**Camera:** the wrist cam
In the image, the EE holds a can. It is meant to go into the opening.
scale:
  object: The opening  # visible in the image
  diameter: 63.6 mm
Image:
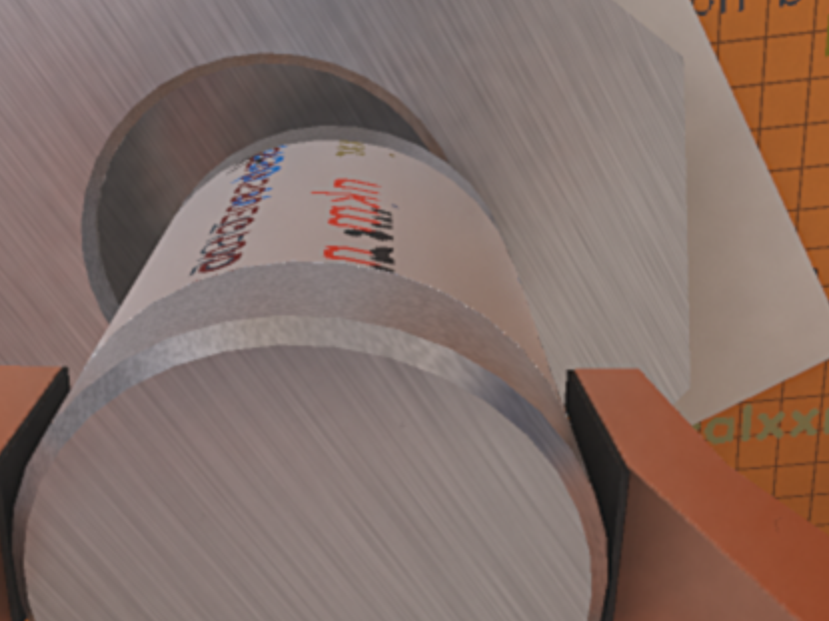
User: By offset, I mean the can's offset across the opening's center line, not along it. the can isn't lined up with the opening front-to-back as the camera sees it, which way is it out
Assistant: back, away from the camera
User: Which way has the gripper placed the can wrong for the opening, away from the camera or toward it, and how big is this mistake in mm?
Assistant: Away from the camera, 7.4 mm.
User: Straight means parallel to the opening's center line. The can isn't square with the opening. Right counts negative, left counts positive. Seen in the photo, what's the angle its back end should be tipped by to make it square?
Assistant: -2°
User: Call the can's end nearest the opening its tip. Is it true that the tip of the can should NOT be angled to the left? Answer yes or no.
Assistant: no
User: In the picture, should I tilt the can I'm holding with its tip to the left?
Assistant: Yes
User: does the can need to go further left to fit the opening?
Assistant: yes
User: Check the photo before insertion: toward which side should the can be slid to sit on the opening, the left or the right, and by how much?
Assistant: The left, 11.4 mm
